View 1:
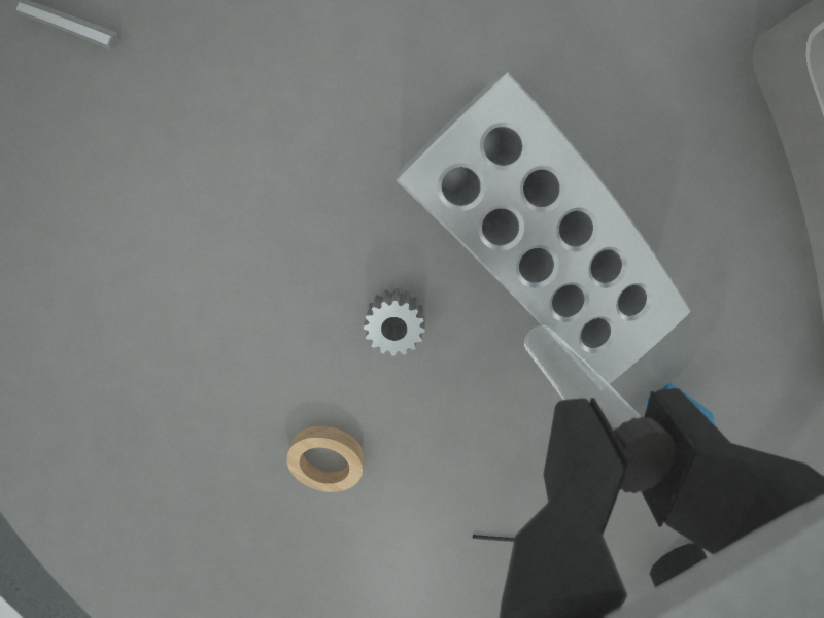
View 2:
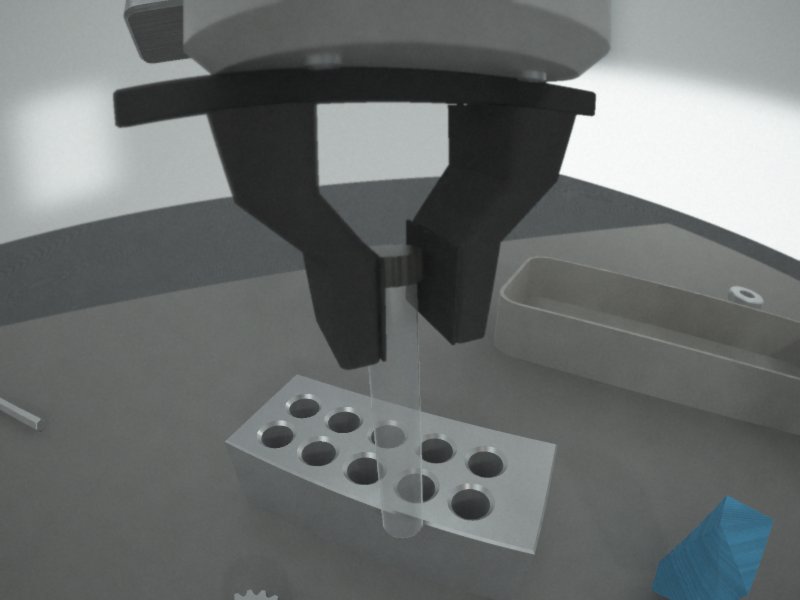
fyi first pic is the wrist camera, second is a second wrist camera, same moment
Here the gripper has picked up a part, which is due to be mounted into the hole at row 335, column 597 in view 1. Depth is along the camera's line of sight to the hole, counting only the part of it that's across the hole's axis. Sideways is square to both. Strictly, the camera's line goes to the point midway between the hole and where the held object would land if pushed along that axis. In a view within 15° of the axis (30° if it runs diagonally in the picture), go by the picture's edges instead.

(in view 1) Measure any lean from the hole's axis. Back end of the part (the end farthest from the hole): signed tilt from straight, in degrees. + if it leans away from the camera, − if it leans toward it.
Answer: -7°

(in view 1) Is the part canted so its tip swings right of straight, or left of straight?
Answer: Left

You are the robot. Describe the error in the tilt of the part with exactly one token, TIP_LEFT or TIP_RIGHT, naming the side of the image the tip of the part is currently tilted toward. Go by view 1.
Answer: TIP_LEFT
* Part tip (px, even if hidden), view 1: (539, 339)
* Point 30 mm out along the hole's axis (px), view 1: (631, 379)
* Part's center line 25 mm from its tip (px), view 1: (562, 365)
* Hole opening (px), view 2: (471, 501)
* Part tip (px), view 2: (403, 525)
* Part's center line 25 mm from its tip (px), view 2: (399, 459)
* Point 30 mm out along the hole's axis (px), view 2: (484, 433)
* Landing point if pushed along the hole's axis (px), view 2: (403, 527)
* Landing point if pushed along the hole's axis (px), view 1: (538, 338)
